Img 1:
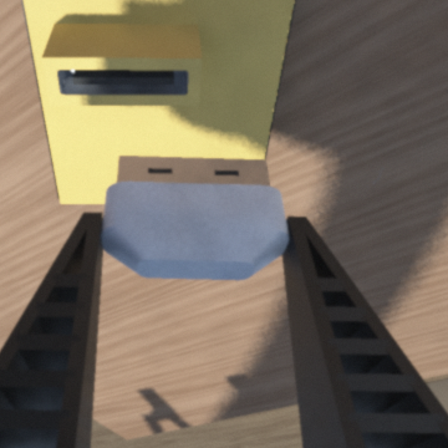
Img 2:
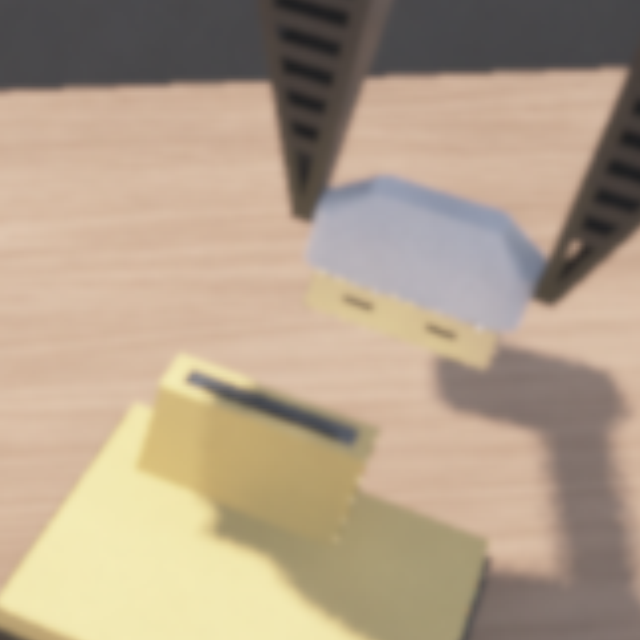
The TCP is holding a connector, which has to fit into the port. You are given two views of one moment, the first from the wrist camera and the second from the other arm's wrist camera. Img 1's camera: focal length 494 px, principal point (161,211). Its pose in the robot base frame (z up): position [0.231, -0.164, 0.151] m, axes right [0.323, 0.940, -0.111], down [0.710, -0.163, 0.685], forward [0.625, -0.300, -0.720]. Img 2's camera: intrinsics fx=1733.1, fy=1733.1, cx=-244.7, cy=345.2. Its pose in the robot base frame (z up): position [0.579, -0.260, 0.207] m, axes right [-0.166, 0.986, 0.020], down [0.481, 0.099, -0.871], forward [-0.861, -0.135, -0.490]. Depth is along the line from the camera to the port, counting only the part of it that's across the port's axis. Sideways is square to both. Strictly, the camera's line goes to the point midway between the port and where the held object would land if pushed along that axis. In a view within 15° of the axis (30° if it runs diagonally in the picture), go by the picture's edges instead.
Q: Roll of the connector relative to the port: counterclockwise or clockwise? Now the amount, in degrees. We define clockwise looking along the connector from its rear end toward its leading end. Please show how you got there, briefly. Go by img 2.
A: Across its leading end, its midline runs from (306,295) to (491,361)
Matched to the port, that would run from (305,297) to (492,359)
So it's rolled about 1° clockwise
Final answer: Clockwise, 1°
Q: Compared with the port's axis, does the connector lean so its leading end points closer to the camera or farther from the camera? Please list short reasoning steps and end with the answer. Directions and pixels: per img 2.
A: If it were straight, the connector would be seen about 63° from end-on
It's seen about 54° from end-on
Its rear end leans 63 - 54 = 9° closer to the camera, so its leading end points farther from the camera
Final answer: Farther
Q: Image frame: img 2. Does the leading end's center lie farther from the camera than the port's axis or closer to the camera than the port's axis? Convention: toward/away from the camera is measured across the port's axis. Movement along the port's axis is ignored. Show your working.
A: Img 2: leading end at (397,327), port at (270,406)
Img 1: leading end at (191,166), port at (123,82)
Let g be the gap along the axis, d the offset away from img 2's camera, and s the offset to the right in img 2
s ≈ 16.2 mm
In img 2 it looks 20.0 mm out along the axis: 0.86 g + 0.51 d - 0.01 s = 20.0
In img 1 it looks 16.3 mm out along the axis: 0.49 g - 0.85 d - 0.18 s = 16.3
Solving: g = 27.5 mm, d = -6.8 mm
Final answer: Closer
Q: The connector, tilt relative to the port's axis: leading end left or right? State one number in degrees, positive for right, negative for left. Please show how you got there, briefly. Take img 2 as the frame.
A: Leading end at (397,327)
20 mm back along its center line: (429,236)
If it were straight, that would be at (434,228)
The difference has a component of 3.0 px left
At about 6.25 px/mm, that's 3.0 / 6.25 = 0.5 mm
Its rear end leans asin(0.5 / 20) = 1° that way, so its leading end points right
Final answer: 1
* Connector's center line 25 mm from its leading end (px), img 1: (195,261)
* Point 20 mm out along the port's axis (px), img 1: (118,126)
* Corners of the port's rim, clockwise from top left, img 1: (56,69), (188,70), (187,95), (60,94)
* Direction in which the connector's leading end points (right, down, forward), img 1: [0.01, -0.80, 0.61]
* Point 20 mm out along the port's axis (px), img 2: (300,317)
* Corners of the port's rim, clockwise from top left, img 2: (191,366), (361,430), (352,447), (180,383)
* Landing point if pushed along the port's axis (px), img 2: (349,452)
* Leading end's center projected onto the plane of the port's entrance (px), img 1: (186,102)
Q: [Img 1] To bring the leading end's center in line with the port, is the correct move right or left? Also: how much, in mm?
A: Left, 16.7 mm
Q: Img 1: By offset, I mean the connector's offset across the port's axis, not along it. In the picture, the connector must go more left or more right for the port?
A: More left
